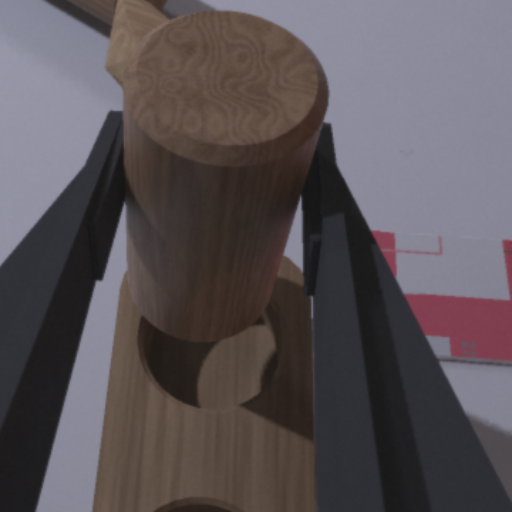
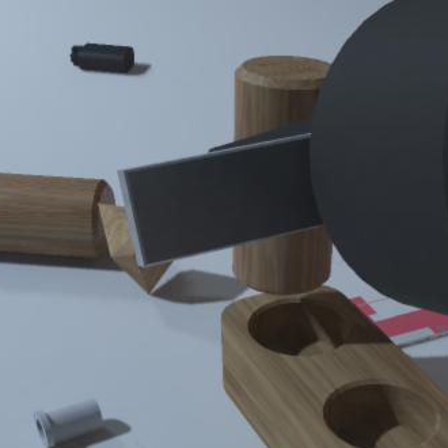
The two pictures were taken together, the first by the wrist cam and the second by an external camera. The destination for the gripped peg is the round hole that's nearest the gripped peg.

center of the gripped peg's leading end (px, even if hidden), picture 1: [200, 277]
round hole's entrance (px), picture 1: [212, 336]
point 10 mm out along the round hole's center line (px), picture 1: [212, 319]
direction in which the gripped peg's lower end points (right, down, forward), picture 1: [-0.06, 0.59, 0.80]
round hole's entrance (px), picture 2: [300, 325]
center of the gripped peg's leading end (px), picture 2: [281, 276]
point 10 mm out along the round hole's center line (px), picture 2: [301, 298]
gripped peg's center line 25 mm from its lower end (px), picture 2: [284, 197]
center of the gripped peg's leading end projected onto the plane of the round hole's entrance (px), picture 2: [281, 316]
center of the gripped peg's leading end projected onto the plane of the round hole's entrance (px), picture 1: [200, 304]
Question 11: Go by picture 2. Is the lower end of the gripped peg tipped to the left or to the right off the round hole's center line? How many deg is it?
left, 1 deg
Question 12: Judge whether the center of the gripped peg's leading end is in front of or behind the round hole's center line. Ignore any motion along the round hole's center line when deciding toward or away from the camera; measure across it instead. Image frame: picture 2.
behind
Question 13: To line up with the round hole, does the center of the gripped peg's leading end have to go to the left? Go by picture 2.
no
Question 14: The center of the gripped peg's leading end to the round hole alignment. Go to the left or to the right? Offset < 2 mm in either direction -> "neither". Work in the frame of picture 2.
right
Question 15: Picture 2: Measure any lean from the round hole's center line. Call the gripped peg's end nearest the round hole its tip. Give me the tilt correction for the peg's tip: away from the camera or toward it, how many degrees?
Away from the camera, 6°
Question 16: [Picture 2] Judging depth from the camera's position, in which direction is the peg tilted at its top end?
Away from the camera's position
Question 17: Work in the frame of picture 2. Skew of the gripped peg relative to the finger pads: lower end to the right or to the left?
left
